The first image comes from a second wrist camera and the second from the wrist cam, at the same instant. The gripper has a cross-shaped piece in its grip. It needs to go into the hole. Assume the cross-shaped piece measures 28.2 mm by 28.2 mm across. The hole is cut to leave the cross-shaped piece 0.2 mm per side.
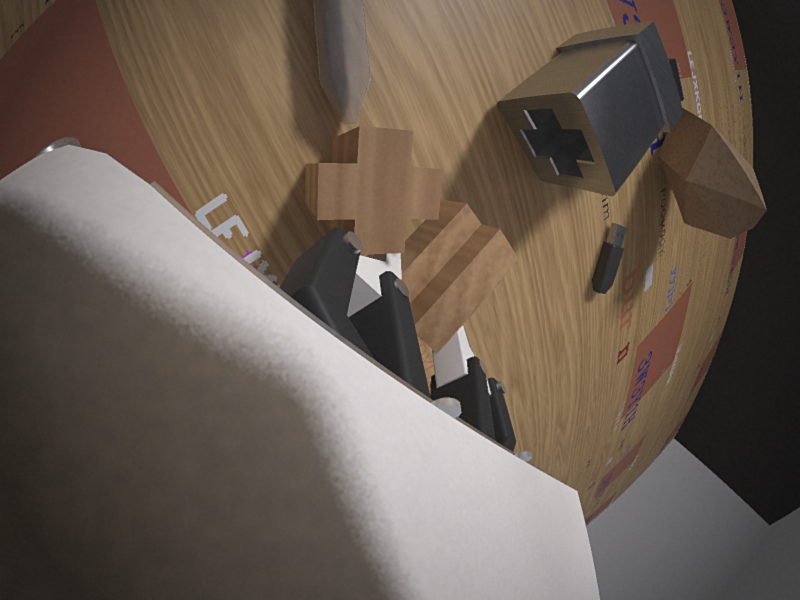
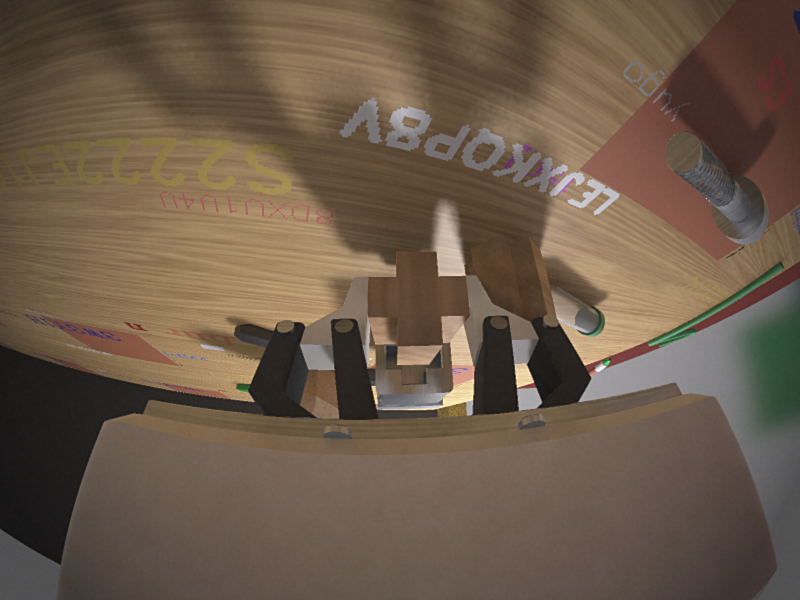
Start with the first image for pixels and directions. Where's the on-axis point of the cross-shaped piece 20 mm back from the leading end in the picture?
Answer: (437, 281)
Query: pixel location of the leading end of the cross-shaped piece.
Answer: (479, 234)
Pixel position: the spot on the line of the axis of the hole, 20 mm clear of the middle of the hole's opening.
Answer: (522, 178)
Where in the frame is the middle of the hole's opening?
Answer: (555, 144)
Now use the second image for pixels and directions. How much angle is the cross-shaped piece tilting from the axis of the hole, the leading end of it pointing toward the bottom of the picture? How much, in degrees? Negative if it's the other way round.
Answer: -4.8
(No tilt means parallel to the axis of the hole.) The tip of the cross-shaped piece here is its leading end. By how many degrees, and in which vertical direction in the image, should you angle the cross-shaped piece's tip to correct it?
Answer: 4.8° down
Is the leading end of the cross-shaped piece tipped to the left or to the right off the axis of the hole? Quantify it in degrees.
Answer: 0.1° left
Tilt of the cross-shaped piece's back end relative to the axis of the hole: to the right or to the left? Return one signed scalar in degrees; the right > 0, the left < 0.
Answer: 0.1
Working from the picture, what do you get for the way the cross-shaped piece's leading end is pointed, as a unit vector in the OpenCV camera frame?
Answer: [-0.02, 0.34, 0.94]
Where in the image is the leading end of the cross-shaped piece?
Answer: (411, 328)
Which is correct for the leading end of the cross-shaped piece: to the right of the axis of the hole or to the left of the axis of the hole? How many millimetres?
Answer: 3.1 mm left
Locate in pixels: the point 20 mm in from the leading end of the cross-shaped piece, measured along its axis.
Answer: (415, 313)
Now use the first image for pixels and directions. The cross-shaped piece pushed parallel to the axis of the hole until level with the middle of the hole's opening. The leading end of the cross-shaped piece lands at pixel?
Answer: (559, 152)
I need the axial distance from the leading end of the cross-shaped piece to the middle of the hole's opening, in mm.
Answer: 44.4
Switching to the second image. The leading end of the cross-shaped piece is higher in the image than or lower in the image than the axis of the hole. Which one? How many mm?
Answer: 0.3 mm lower
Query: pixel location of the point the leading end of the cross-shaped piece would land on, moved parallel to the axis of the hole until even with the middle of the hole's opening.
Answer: (407, 356)
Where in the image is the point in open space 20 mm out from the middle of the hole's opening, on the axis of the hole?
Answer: (416, 345)
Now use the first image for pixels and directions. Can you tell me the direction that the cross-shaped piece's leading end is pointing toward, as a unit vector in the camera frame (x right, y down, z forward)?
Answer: [0.67, -0.74, 0.03]
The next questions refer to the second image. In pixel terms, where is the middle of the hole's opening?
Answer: (413, 356)
